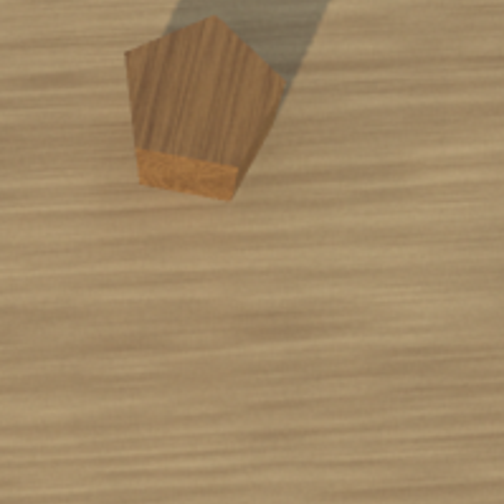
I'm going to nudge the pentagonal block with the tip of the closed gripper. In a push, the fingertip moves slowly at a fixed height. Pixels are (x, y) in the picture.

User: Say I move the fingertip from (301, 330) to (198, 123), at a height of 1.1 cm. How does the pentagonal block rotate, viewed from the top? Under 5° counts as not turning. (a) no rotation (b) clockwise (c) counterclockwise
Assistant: a
